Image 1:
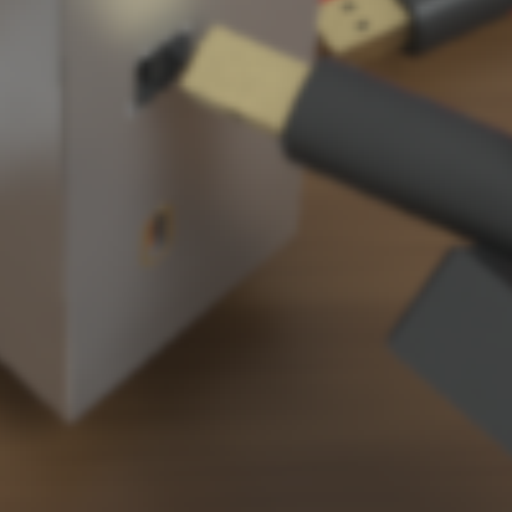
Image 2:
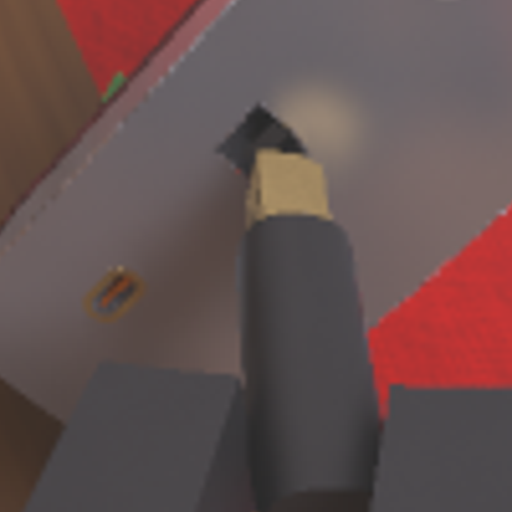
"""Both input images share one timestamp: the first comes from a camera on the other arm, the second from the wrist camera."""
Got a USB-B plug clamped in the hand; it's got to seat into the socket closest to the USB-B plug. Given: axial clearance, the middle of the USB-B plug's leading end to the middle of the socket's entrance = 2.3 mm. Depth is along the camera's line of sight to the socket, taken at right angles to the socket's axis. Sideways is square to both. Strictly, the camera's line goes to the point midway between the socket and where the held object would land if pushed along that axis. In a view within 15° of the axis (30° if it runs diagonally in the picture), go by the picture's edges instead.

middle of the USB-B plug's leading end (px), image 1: (201, 61)
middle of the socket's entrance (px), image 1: (161, 67)
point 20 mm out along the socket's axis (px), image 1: (299, 183)
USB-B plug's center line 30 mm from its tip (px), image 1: (463, 176)
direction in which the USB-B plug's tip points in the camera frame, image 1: [-0.89, -0.38, 0.26]
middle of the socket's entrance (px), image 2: (263, 148)
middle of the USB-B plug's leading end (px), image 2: (284, 178)
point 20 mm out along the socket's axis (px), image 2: (223, 245)
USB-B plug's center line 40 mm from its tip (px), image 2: (319, 471)
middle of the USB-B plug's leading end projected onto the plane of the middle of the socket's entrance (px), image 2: (288, 168)
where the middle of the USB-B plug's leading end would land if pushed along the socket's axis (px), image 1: (186, 49)

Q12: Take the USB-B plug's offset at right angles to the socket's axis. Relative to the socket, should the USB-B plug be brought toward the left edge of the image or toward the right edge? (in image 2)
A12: It should be brought toward the left edge.

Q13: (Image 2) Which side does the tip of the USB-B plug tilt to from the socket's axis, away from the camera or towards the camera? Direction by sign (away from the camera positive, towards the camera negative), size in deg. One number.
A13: -5.7

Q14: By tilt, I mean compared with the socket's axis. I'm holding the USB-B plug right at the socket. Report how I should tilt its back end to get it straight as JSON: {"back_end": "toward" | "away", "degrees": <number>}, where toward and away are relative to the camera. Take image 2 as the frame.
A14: {"back_end": "toward", "degrees": 5.7}

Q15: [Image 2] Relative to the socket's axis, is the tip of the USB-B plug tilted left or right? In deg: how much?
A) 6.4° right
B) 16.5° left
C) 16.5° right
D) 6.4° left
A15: B

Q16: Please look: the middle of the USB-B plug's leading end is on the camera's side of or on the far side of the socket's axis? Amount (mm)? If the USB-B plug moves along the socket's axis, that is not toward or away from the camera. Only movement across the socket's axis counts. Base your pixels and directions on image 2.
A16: far side, 1.3 mm

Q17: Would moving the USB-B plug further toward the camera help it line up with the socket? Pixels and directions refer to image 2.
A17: Yes

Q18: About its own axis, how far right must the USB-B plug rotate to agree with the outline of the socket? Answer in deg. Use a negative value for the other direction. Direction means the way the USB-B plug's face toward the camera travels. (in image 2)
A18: 26.3

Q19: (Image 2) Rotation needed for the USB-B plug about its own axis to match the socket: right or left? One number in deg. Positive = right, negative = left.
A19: 26.3

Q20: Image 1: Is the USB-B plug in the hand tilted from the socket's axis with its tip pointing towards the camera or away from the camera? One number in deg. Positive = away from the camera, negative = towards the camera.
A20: -8.2

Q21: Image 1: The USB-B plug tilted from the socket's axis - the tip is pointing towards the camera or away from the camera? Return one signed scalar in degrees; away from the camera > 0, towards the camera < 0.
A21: -8.2
